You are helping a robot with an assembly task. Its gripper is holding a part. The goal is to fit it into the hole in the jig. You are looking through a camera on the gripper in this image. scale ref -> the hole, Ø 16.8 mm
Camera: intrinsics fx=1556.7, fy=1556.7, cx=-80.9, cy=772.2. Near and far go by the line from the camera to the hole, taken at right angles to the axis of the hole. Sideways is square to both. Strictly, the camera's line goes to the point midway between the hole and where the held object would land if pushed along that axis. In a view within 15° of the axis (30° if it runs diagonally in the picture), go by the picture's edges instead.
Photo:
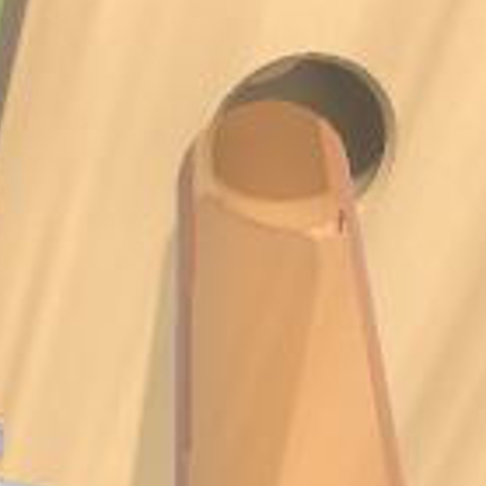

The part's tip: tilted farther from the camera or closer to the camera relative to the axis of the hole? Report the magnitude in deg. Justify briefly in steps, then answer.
If it were straight, the part would be seen about 23° from end-on
It's seen about 24° from end-on
Its tail end leans 24 - 23 = 1° farther from the camera, so its tip points closer to the camera
Final answer: Closer, 1 degree

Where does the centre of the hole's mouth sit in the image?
(298, 153)

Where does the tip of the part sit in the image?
(261, 181)

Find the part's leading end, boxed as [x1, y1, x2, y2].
[185, 105, 339, 252]

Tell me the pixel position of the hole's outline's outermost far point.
(320, 230)

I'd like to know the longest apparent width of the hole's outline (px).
186 px

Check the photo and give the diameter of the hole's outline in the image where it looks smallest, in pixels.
161 px

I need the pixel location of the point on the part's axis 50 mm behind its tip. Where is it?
(285, 474)

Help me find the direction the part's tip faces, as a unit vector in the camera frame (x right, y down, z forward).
[0.12, -0.70, 0.70]

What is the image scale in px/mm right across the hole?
10.9

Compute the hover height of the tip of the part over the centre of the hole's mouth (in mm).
4.1 mm

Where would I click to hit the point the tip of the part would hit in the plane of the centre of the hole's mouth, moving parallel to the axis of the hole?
(257, 164)
